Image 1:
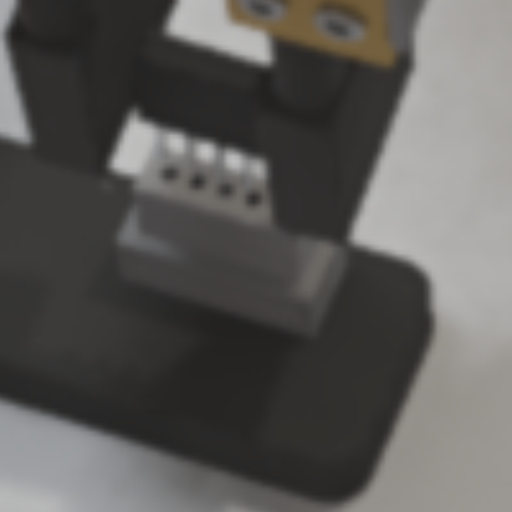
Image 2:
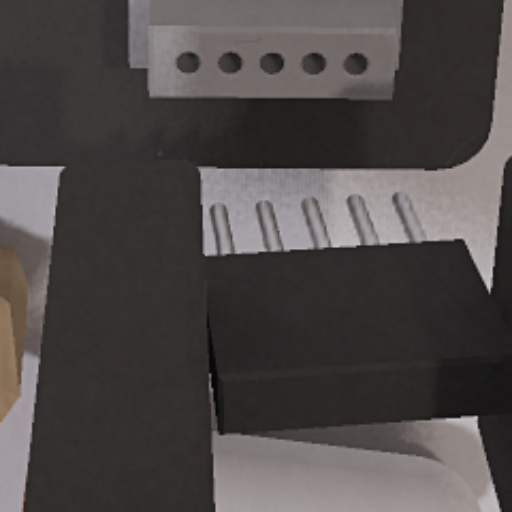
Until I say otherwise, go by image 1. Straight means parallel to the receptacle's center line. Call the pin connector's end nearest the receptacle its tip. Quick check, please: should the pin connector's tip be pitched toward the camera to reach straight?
Yes

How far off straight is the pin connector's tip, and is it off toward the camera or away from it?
2°, away from the camera

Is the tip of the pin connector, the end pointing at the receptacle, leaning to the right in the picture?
No

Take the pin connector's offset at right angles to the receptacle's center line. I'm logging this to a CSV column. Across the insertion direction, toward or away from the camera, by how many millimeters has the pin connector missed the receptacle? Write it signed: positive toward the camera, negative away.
6

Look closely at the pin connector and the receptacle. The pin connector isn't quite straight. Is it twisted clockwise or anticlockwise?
anticlockwise
